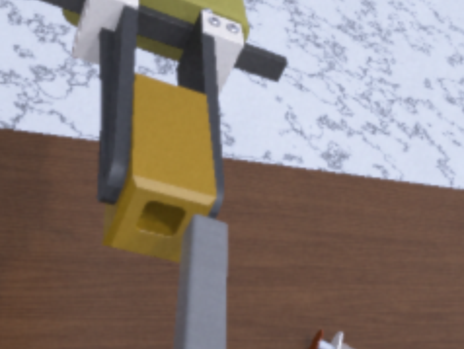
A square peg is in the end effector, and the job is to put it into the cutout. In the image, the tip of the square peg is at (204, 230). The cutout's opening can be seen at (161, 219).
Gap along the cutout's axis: 7 mm
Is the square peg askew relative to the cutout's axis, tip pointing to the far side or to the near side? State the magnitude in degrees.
2° to the far side
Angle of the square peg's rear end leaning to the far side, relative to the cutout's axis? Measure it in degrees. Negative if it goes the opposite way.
-2
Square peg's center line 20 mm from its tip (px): (202, 279)
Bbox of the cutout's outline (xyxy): [134, 199, 187, 238]
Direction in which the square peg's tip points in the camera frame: [-0.07, -0.63, 0.77]
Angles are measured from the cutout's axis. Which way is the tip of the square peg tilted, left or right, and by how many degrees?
Right, 5 degrees
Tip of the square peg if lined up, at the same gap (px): (161, 235)
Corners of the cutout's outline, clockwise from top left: (147, 199), (187, 209), (173, 238), (134, 229)
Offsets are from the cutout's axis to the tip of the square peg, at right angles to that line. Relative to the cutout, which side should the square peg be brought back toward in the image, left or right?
Left
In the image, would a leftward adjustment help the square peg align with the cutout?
Yes
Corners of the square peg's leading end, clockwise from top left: (195, 213), (225, 223), (213, 245), (183, 236)
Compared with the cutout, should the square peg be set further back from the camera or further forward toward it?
Further back
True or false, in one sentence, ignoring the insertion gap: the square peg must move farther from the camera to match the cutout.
True, it must move farther from the camera.
